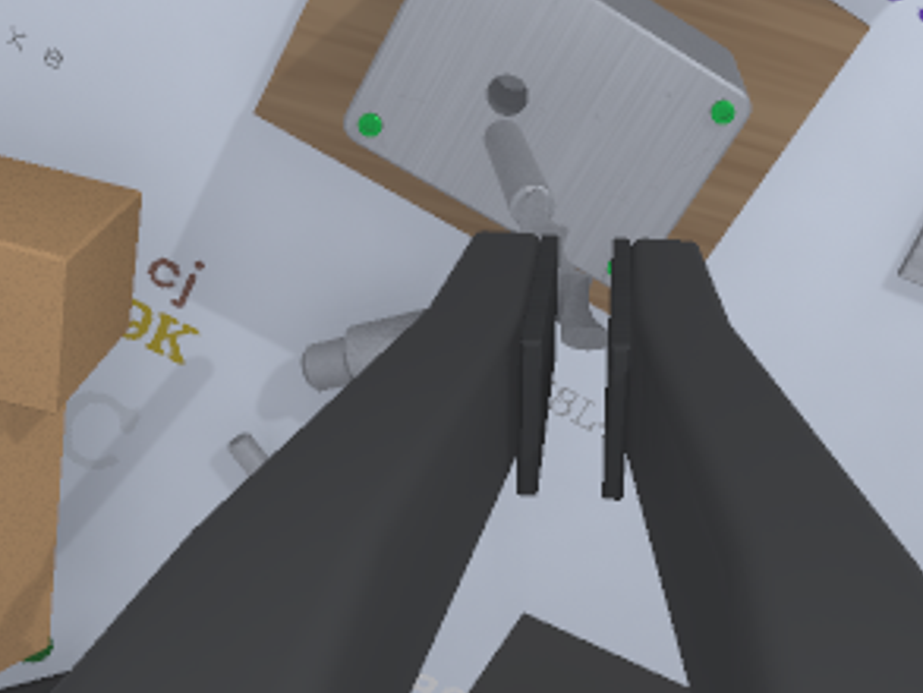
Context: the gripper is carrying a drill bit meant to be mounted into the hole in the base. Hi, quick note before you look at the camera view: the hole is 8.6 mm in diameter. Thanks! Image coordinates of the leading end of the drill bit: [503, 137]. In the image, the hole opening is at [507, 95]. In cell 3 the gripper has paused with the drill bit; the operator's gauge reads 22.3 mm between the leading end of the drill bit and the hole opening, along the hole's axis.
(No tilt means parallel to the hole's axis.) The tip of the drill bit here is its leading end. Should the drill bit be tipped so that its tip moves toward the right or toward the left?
Its tip should move toward the right.

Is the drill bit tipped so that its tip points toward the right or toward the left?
Its tip points toward the left.

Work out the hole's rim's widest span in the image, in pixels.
43 px

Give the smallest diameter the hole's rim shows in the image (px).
41 px

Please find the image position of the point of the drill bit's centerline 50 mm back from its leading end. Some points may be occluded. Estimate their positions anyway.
[544, 234]

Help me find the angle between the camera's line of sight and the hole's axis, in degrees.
15°

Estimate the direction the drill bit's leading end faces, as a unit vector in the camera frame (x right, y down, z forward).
[-0.19, -0.46, 0.86]

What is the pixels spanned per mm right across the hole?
4.9

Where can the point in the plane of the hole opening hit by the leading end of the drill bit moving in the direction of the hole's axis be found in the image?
[512, 106]

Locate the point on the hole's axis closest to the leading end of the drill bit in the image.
[497, 125]
